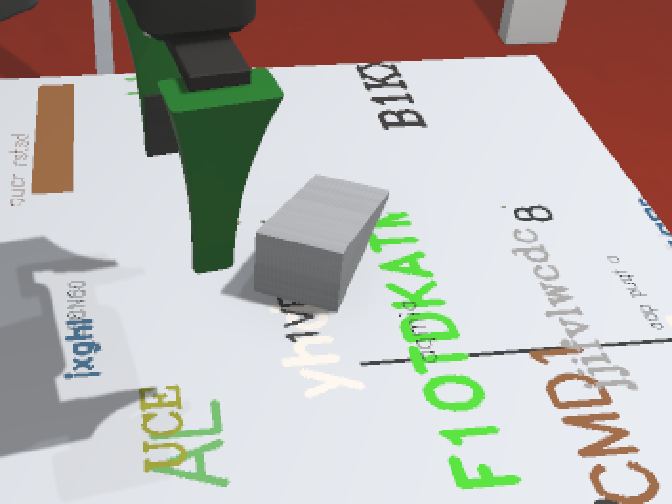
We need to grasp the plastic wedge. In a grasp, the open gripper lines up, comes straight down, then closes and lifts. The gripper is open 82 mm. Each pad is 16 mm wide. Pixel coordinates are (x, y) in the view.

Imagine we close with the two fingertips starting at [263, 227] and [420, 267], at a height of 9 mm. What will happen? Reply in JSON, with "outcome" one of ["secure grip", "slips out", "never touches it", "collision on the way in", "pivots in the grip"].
{"outcome": "secure grip"}
